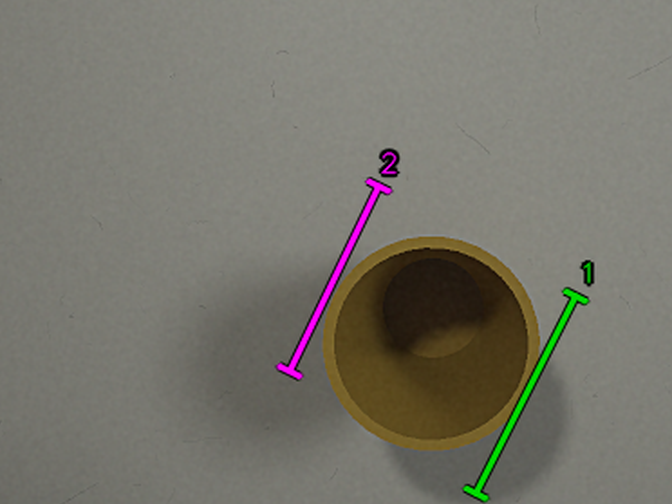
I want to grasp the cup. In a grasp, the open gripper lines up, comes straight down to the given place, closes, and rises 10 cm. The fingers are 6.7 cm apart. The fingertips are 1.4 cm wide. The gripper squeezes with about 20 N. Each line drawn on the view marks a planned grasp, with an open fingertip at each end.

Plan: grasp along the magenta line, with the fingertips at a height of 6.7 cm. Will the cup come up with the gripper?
No
